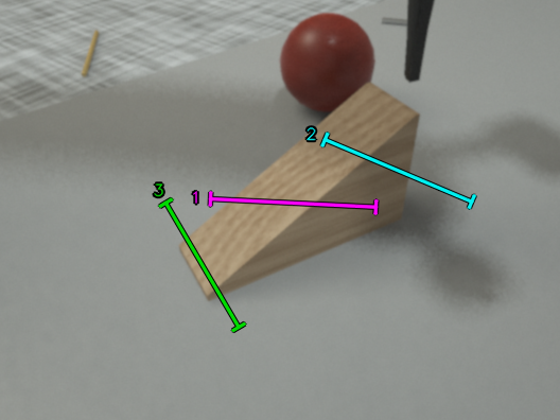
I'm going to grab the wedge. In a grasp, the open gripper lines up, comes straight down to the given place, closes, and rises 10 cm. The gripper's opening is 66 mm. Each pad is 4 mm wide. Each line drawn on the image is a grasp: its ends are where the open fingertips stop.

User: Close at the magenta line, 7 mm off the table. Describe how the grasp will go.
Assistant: A finger hits the wedge on the way in.
